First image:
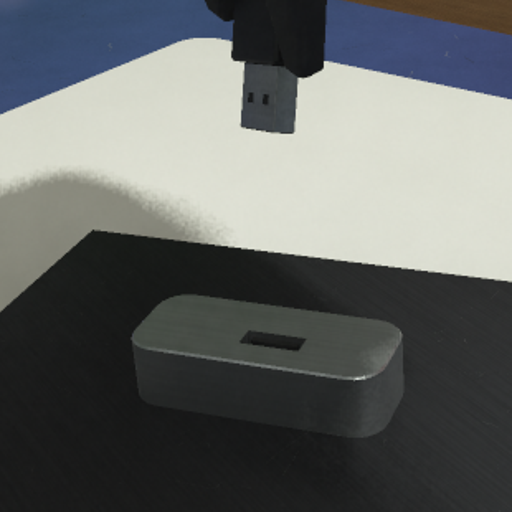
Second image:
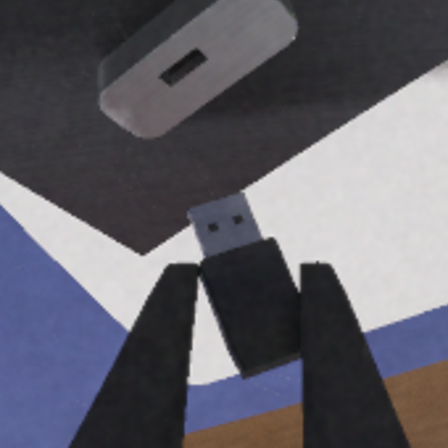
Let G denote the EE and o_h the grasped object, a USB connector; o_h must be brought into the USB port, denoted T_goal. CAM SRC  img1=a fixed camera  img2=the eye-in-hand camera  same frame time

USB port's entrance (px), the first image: (272, 340)
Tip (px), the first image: (266, 130)
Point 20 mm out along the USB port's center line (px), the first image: (265, 248)
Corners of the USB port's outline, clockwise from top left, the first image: (248, 330), (307, 338), (298, 351), (238, 342)
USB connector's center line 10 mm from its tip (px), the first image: (270, 75)
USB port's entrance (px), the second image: (183, 67)
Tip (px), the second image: (215, 204)
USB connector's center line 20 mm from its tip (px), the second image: (250, 290)
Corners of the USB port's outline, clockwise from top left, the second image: (157, 76), (196, 47), (208, 58), (170, 87)
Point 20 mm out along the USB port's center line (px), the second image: (191, 122)
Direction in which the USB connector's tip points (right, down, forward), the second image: [-0.36, -0.88, 0.32]
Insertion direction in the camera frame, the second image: [-0.16, -0.79, 0.59]
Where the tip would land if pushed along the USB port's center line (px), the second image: (195, 78)
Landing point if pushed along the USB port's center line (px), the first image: (282, 328)

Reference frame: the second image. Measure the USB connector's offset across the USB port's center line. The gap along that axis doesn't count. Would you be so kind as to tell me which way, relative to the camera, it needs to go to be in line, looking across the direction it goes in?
Toward the camera

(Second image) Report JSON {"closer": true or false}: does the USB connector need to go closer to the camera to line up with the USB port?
{"closer": true}

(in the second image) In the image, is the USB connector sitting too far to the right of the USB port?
Yes

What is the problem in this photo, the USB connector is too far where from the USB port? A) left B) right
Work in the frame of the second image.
B

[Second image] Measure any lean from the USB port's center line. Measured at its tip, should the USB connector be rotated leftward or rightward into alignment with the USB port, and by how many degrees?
Rightward, 11°

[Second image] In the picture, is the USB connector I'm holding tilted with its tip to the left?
Yes

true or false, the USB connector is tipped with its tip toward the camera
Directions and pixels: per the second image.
true

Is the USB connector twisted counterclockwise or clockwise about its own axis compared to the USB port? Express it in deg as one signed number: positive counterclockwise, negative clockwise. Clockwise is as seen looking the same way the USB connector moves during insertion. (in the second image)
-37

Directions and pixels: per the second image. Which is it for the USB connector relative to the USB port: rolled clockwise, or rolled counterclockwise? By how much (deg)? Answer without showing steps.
Clockwise, 37°

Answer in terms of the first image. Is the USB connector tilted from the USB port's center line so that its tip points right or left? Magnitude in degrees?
Left, 8°

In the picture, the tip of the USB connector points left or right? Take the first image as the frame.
left

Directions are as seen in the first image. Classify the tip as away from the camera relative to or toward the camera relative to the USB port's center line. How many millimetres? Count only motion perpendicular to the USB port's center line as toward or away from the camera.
Away, 4.1 mm

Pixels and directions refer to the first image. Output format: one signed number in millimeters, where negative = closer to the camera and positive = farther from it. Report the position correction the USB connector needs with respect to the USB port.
-4.1

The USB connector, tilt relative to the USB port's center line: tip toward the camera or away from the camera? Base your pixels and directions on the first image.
Toward
